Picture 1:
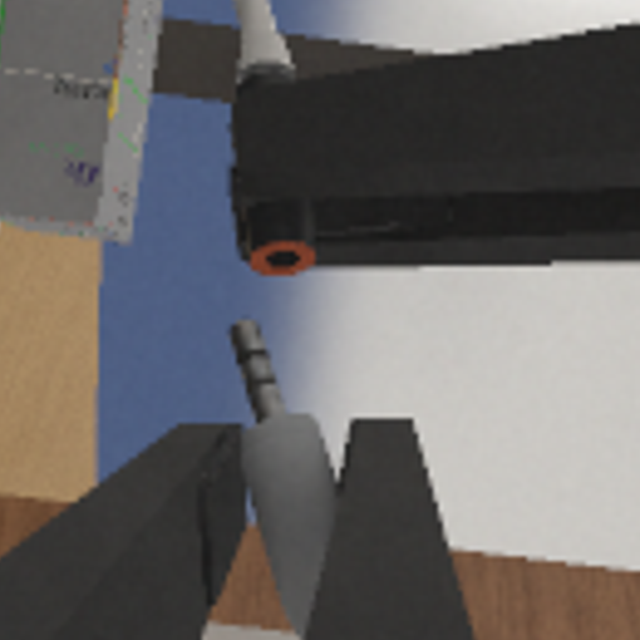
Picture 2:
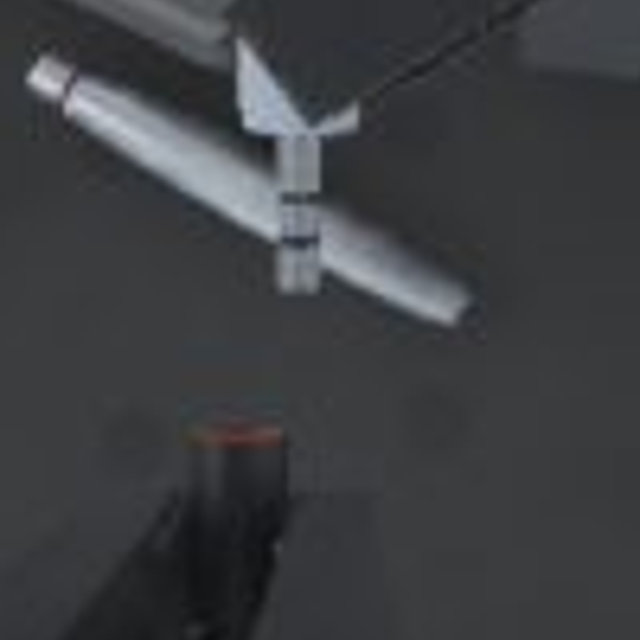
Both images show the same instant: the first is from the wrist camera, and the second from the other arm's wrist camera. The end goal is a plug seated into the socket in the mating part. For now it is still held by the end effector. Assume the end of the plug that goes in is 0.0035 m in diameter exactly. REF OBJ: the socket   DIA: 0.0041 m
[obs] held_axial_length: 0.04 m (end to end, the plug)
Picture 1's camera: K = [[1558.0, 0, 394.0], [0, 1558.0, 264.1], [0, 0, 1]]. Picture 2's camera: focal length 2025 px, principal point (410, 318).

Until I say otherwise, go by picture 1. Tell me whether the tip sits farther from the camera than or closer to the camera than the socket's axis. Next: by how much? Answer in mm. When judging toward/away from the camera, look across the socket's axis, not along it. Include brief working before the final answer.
Picture 1: tip at (242, 324), socket at (282, 259)
Picture 2: tip at (299, 293), socket at (238, 433)
Let g be the gap along the axis, d the offset away from picture 1's camera, and s the offset to the right in picture 1
s ≈ -5.2 mm
In picture 1 it looks 6.8 mm out along the axis: 0.86 g + 0.51 d + 0.01 s = 6.8
In picture 2 it looks 5.1 mm across the axis (right is positive): -1.0 d - 0.02 s = 5.1
Solving: g = 10.9 mm, d = -5.0 mm
Final answer: Closer, 5.0 mm
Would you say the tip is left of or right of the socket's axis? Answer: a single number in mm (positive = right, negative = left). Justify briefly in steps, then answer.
Tip at (242, 324), socket at (282, 259)
Gap along the axis ≈ 10.9 mm
Pushed straight in, it lands at (236, 240)
Its miss has a component of 44.7 px left
Scale that way ≈ 8.66 px/mm
Offset = 44.7 / 8.66 = 5.2 mm
Final answer: -5.2
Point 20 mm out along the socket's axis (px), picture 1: (296, 413)
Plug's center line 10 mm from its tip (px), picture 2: (299, 173)
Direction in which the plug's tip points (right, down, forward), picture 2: [-0.02, 0.96, 0.26]
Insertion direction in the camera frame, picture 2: [0.00, 1.00, 0.07]
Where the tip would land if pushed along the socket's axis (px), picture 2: (299, 425)
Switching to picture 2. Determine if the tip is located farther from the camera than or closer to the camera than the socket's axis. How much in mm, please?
Farther, 5.1 mm
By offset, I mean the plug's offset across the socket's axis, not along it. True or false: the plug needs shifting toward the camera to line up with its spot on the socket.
True
